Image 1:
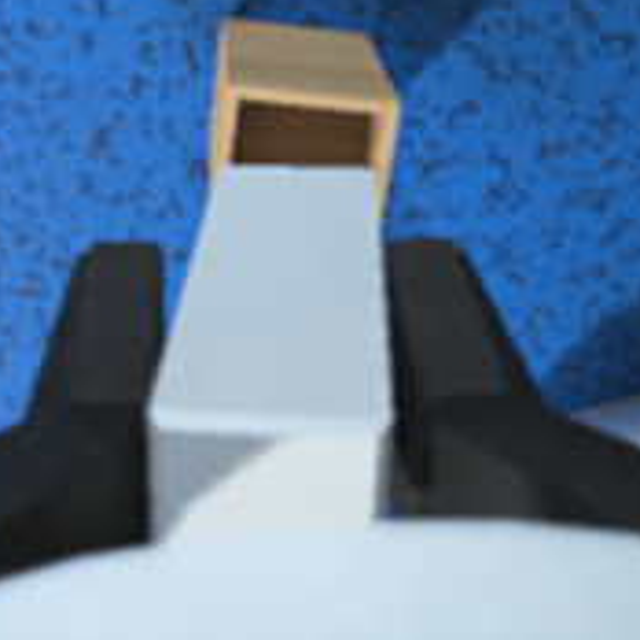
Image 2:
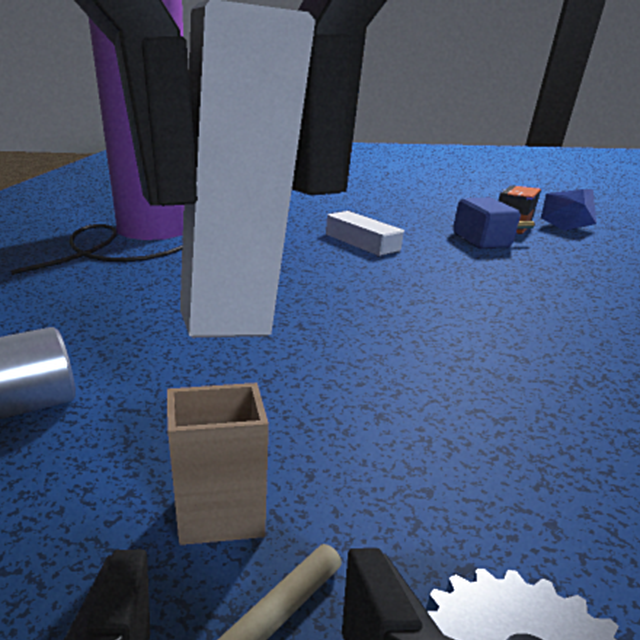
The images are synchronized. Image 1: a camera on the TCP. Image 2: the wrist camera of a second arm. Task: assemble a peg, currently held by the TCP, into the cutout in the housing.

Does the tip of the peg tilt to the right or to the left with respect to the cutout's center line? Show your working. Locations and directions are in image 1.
Tip at (295, 217)
50 mm back along its center line: (272, 450)
If it were straight, that would be at (337, 454)
The difference has a component of 62.8 px to the left
At about 12.62 px/mm, that's 62.8 / 12.62 = 5.0 mm
Its rear end leans asin(5.0 / 50) = 6° that way, so its tip points to the right
=> right
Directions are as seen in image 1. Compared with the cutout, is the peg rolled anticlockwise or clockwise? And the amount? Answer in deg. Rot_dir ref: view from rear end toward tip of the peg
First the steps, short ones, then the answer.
Across its tip, its midline runs from (228, 215) to (363, 219)
Matched to the cutout, that would run from (229, 207) to (362, 226)
So it's rolled about 7° anticlockwise
=> 7° anticlockwise
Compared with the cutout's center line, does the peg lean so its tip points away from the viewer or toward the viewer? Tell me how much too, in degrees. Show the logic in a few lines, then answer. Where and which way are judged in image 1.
Tip at (295, 217)
50 mm back along its center line: (272, 450)
If it were straight, that would be at (337, 454)
The difference has a component of 14.8 px toward the viewer
At about 10.26 px/mm, that's 14.8 / 10.26 = 1.4 mm
Its rear end leans asin(1.4 / 50) = 2° that way, so its tip points away from the viewer
=> 2° away
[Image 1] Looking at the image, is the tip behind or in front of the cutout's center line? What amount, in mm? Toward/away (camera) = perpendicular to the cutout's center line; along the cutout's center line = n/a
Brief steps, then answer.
Image 1: tip at (295, 217), cutout at (304, 160)
Image 2: tip at (224, 326), cutout at (215, 405)
Let g be the gap along the axis, d the offset away from image 1's camera, and s the offset to the right in image 1
s ≈ -2.4 mm
In image 1 it looks 6.4 mm out along the axis: 0.35 g + 0.94 d + 0.02 s = 6.4
In image 2 it looks 17.5 mm out along the axis: 0.83 g + 0.51 d - 0.2 s = 17.5
Solving: g = 21.1 mm, d = -1.0 mm
=> 1.0 mm in front
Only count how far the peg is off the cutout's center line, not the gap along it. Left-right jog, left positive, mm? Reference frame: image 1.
-2.4 mm
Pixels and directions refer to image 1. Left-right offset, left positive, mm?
2.4 mm
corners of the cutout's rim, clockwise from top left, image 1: (237, 97), (386, 113), (368, 219), (223, 205)
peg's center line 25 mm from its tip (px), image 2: (234, 208)
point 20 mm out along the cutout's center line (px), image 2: (212, 330)
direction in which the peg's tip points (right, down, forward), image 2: [-0.09, 0.83, 0.56]
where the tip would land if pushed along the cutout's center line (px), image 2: (226, 405)
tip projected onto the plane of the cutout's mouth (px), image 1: (285, 157)
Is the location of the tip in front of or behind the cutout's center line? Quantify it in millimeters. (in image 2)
0.1 mm behind
